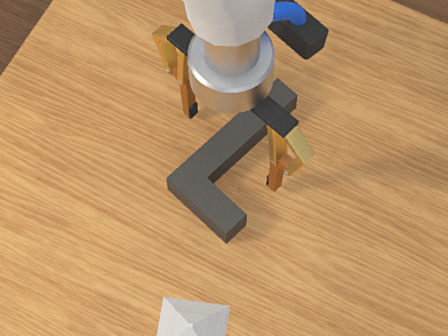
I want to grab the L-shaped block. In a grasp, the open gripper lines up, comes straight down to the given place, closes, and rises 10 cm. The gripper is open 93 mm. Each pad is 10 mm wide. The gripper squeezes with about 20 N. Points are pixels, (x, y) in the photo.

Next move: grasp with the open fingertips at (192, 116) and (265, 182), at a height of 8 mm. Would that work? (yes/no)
yes
